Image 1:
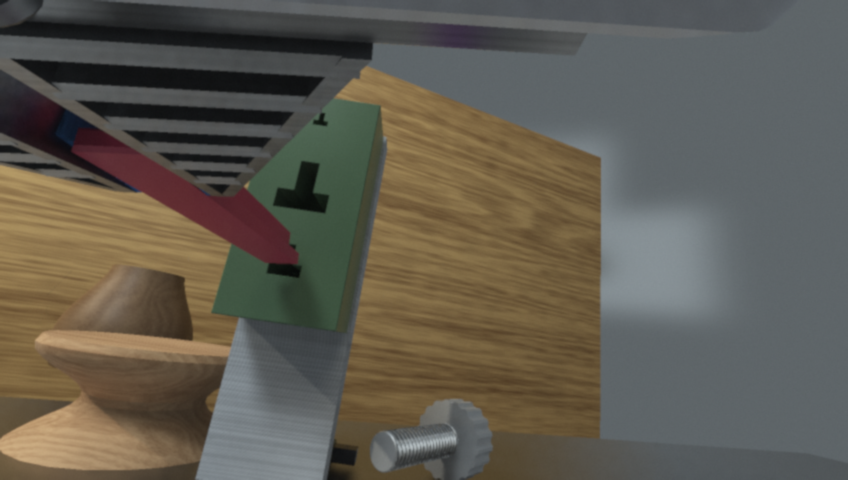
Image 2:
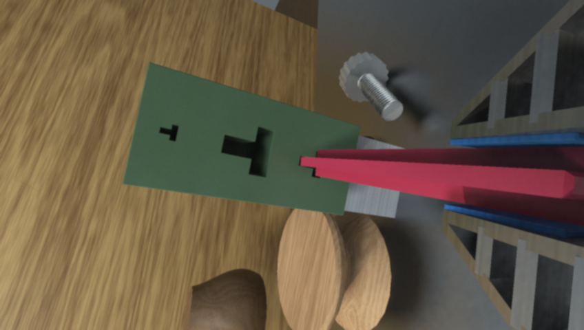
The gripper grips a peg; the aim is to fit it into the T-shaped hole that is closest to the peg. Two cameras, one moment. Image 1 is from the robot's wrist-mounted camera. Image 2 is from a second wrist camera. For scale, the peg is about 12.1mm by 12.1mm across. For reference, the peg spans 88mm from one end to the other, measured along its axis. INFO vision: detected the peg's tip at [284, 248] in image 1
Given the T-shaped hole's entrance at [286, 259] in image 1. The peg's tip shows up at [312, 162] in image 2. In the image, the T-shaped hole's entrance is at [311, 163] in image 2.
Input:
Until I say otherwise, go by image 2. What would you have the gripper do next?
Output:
Roll the peg 7° clockwise, as seen from its tail end. Shift the peg 3.1 mm away from the camera. Then push it straight in.

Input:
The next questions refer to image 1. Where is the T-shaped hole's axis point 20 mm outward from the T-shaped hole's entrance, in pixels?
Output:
[269, 247]

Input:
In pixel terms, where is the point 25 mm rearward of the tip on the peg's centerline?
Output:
[260, 229]

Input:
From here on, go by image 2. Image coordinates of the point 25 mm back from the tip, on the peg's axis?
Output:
[343, 164]

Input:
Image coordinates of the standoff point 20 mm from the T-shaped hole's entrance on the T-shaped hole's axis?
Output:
[333, 165]

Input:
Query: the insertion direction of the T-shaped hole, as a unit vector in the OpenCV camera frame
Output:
[-0.37, -0.05, 0.93]

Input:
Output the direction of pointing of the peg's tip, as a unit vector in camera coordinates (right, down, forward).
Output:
[-0.38, -0.04, 0.92]

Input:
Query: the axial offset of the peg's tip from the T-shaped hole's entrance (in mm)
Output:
6.5

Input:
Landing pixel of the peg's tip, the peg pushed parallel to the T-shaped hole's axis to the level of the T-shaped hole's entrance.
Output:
[305, 161]

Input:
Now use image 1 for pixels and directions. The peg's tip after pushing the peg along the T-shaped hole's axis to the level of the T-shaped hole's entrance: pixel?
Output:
[288, 252]

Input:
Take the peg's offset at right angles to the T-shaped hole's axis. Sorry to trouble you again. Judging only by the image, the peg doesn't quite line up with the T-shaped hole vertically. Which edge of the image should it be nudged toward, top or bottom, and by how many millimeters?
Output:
Bottom, 3.1 mm
